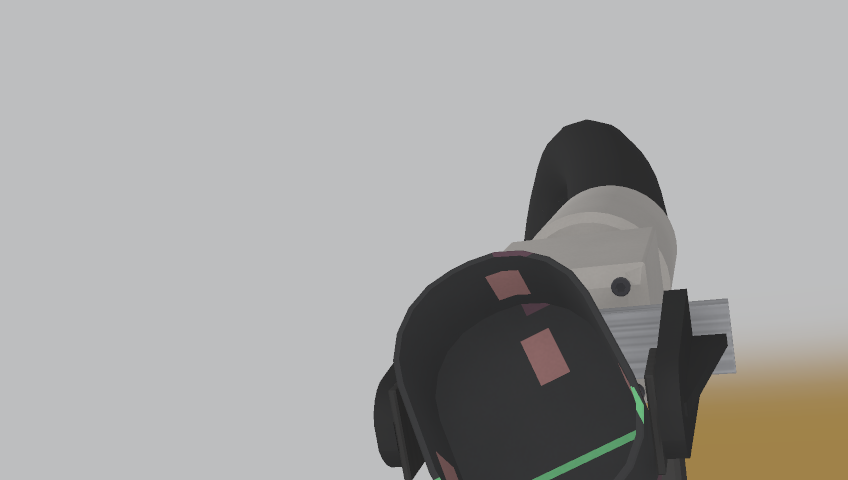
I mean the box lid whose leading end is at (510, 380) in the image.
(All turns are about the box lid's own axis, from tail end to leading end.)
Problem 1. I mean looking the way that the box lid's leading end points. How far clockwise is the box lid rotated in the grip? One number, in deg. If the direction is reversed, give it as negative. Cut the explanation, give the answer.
24.1
